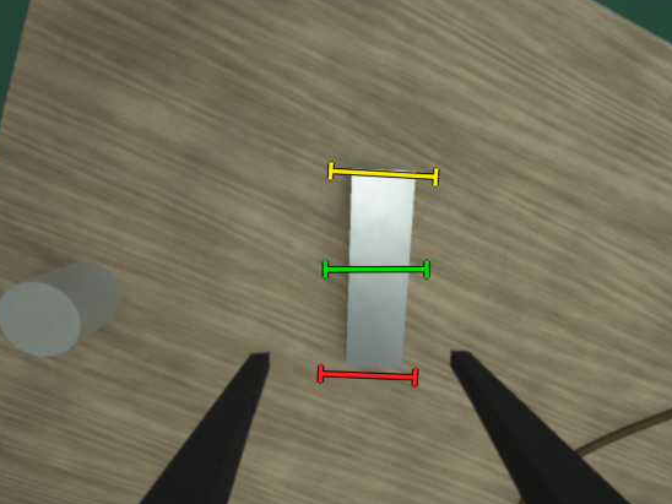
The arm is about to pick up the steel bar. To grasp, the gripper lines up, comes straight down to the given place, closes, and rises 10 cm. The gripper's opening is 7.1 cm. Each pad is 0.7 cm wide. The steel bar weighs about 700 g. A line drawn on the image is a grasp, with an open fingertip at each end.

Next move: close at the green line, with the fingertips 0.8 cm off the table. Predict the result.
It's held firmly, and lifts cleanly.
